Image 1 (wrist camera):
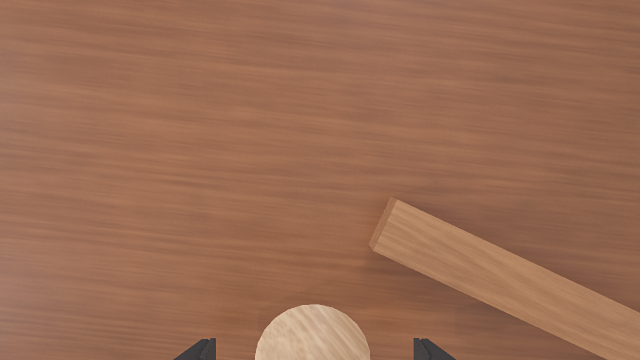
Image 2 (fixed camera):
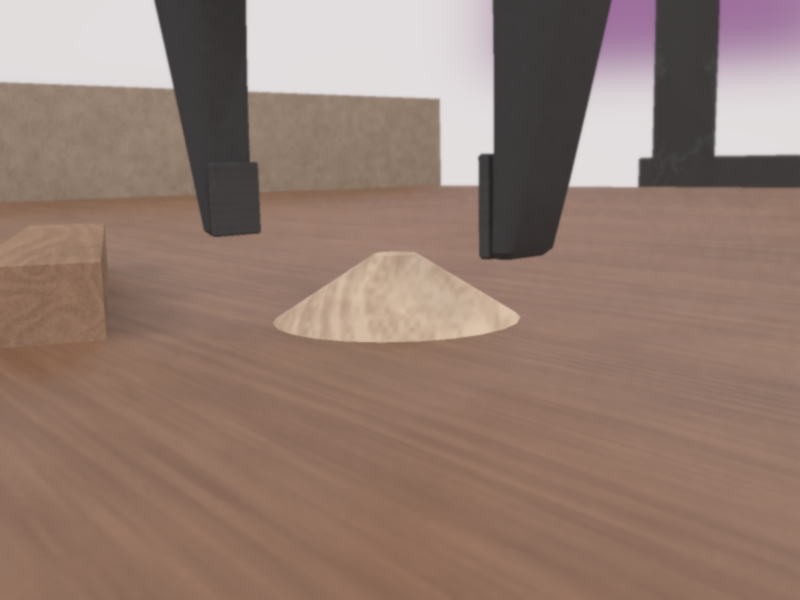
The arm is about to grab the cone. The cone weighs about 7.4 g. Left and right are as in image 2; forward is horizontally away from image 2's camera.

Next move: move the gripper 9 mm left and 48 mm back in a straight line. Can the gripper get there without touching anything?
Yes.
